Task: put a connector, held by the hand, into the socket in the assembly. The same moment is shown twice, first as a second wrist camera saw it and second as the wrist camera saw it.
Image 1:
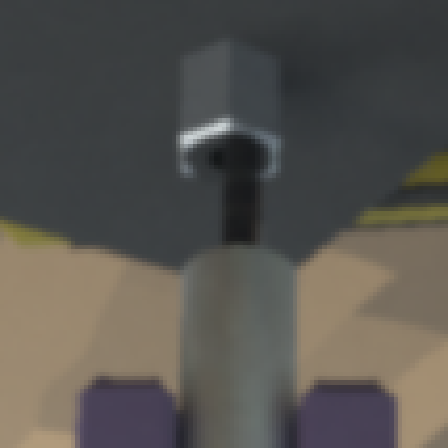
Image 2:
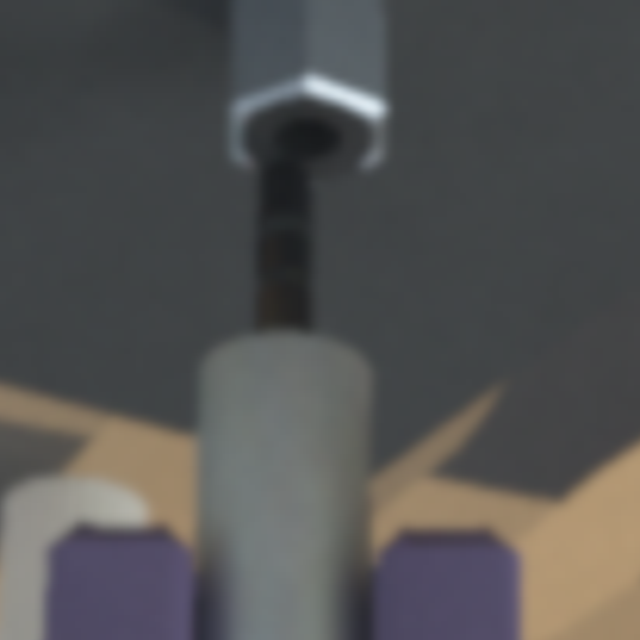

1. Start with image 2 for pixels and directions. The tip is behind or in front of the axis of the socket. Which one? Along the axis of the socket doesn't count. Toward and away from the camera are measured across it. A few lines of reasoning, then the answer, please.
Image 2: tip at (285, 171), socket at (307, 138)
Image 1: tip at (243, 140), socket at (229, 158)
Let g be the gap along the axis, d the offset away from image 2's camera, and s the offset to the right in image 2
s ≈ -1.3 mm
In image 2 it looks 2.0 mm out along the axis: 0.81 g + 0.59 d = 2.0
In image 1 it looks -1.6 mm out along the axis: 0.82 g - 0.57 d + 0.01 s = -1.6
Solving: g = 0.2 mm, d = 3.1 mm
=> Behind
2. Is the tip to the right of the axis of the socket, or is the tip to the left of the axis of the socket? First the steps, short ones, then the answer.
Tip at (285, 171), socket at (307, 138)
Gap along the axis ≈ 0.2 mm
Pushed straight in, it lands at (285, 169)
Its miss has a component of 21.7 px to the left
Scale that way ≈ 16.68 px/mm
Offset = 21.7 / 16.68 = 1.3 mm
=> Left
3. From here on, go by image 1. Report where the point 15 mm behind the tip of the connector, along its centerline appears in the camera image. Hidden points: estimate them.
(240, 287)
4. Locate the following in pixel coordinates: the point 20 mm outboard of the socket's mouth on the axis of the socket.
(225, 355)
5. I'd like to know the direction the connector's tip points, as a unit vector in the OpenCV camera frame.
[0.02, -0.94, 0.35]
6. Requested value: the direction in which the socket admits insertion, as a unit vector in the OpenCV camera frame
[0.01, -0.94, 0.34]
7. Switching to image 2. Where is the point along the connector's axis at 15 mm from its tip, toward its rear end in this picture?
(284, 392)
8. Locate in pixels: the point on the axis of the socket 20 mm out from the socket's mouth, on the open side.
(304, 440)
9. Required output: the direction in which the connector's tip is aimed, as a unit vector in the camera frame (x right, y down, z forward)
[0.00, -0.95, 0.33]
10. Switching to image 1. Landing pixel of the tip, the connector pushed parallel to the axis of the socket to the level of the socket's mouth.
(243, 138)
